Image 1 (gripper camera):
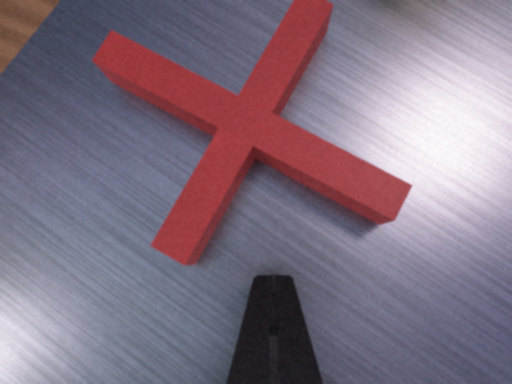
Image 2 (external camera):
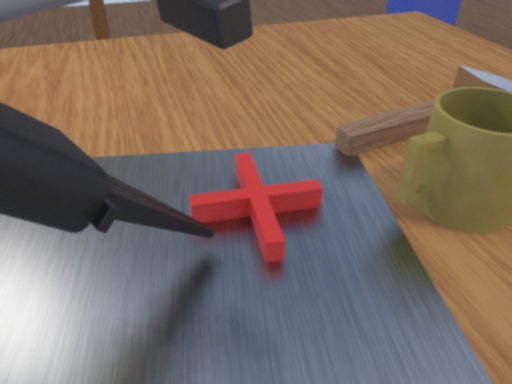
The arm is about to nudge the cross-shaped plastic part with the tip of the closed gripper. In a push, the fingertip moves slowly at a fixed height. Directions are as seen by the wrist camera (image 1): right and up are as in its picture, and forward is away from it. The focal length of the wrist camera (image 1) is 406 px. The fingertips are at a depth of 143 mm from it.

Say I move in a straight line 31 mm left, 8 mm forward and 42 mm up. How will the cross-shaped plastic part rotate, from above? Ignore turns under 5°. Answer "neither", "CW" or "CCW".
CW
